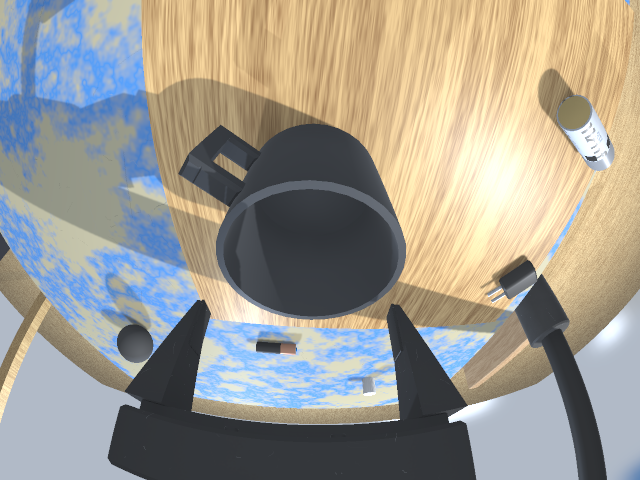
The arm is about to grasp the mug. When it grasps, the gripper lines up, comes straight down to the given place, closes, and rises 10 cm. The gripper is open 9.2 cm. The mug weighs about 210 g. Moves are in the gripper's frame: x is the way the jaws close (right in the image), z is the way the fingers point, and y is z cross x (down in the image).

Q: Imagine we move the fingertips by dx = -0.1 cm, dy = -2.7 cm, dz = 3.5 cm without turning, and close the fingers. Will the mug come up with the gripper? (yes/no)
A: no

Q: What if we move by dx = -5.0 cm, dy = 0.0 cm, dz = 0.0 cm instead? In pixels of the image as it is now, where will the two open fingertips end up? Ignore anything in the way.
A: (134, 297) and (288, 310)

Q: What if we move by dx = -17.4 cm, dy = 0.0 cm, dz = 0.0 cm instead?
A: (35, 279) and (99, 292)
